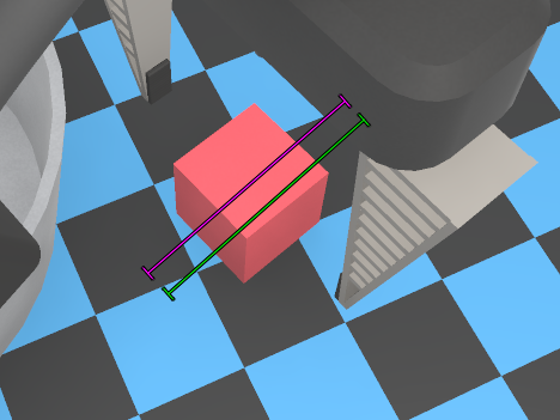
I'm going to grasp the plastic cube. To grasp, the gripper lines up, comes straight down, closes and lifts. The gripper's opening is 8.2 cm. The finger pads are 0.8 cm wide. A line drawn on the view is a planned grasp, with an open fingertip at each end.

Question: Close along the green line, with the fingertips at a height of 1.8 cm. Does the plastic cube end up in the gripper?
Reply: Yes
